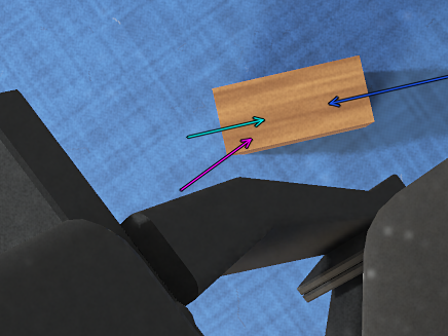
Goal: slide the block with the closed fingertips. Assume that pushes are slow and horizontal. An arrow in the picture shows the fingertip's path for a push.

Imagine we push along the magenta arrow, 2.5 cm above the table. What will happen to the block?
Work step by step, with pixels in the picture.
The push goes from (181, 190) to (250, 139).
In the picture, it goes mostly right.
The center of mass is at (296, 109).
The push's line passes through the center of mass.
Pushing right, through the center of mass, slides it with almost no turn.
Answer: It slides along with almost no turn.
